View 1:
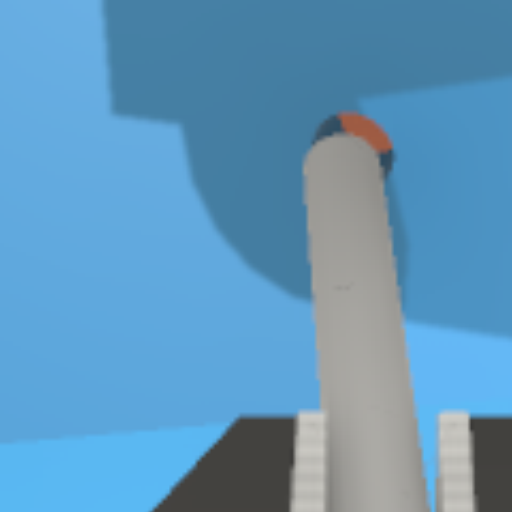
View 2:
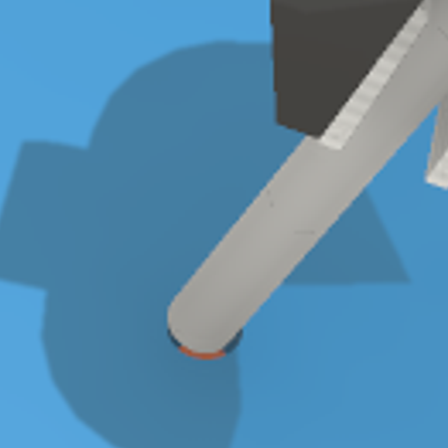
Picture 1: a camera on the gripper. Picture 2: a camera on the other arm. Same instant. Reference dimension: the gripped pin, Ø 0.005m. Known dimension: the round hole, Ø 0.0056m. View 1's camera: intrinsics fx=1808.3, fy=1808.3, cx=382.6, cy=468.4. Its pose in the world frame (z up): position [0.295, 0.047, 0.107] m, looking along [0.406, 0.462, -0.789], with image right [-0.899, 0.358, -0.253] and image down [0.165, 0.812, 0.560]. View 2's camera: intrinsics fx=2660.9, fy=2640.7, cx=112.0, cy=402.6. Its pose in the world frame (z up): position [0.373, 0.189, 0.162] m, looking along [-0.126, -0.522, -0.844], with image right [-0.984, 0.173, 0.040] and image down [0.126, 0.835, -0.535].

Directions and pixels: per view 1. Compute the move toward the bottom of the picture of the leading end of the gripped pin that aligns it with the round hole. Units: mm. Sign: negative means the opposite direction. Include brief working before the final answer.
Tip at (341, 164), round hole at (352, 152)
Gap along the axis ≈ 0.7 mm
Pushed straight in, it lands at (344, 159)
Its miss has a component of 7.7 px toward the bottom of the picture
Scale that way ≈ 13.88 px/mm
Offset = 7.7 / 13.88 = 0.6 mm
Answer: -0.6

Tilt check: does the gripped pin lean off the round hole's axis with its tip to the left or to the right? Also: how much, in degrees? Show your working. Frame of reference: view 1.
Tip at (341, 164)
30 mm back along its center line: (370, 432)
If it were straight, that would be at (186, 407)
The difference has a component of 176.0 px to the right
At about 18.35 px/mm, that's 176.0 / 18.35 = 9.6 mm
Its back end leans asin(9.6 / 30) = 19° that way, so its tip points to the left
Answer: Left, 19°

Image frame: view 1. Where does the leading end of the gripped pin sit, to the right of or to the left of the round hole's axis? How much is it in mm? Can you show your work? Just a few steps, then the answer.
Tip at (341, 164), round hole at (352, 152)
Gap along the axis ≈ 0.7 mm
Pushed straight in, it lands at (344, 159)
Its miss has a component of 8.3 px to the left
Scale that way ≈ 14.7 px/mm
Offset = 8.3 / 14.7 = 0.6 mm
Answer: Left, 0.6 mm

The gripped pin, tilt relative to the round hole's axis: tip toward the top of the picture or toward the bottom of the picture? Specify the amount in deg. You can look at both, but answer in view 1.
Up, 2°

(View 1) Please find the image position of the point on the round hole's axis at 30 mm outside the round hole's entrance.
(201, 392)

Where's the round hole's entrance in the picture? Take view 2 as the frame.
(205, 327)

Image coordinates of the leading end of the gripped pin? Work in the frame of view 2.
(196, 326)

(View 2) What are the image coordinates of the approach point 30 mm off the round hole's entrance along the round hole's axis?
(237, 64)

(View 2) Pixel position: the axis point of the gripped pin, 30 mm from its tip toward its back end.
(373, 117)

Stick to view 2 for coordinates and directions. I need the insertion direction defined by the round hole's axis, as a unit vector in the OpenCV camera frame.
[-0.04, 0.54, 0.84]

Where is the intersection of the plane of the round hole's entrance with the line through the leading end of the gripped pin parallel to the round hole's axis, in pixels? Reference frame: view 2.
(196, 332)
